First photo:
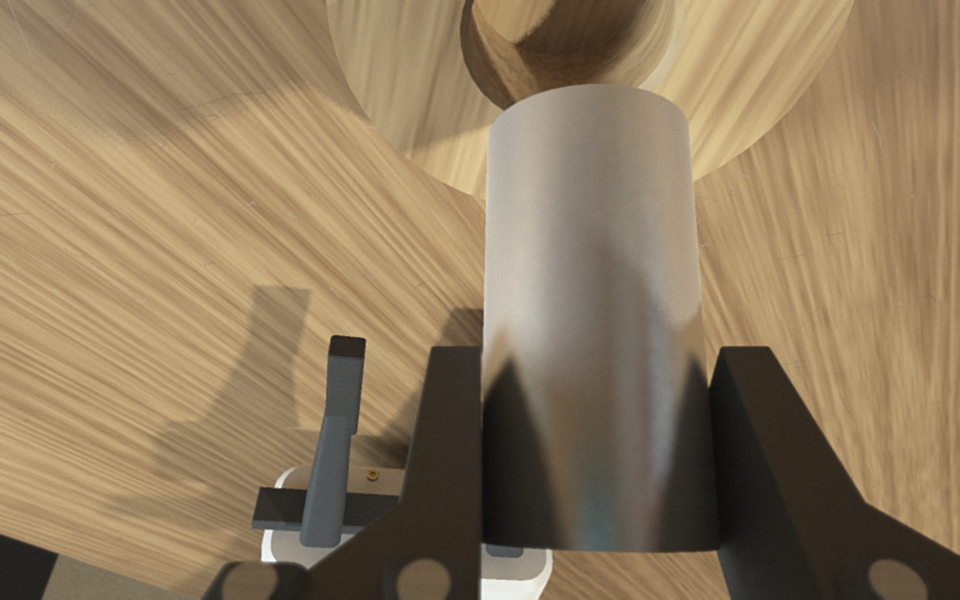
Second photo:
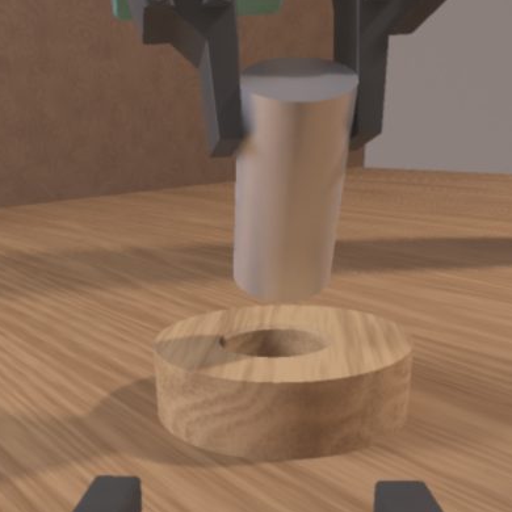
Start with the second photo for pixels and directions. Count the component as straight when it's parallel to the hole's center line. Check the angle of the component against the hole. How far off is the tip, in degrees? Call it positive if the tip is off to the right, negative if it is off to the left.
-4°
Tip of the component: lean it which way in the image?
Right
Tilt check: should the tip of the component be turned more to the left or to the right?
right
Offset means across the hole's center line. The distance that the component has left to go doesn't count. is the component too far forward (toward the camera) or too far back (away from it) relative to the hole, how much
too far forward, 3.9 mm
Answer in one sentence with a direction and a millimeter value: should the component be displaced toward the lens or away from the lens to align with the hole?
It should be displaced 3.9 mm away from the lens.
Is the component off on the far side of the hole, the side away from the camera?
No
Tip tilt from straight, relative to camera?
21° away from the camera.
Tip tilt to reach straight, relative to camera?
21° toward the camera.
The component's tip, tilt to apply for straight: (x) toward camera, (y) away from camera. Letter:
x
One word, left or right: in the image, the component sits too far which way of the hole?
right
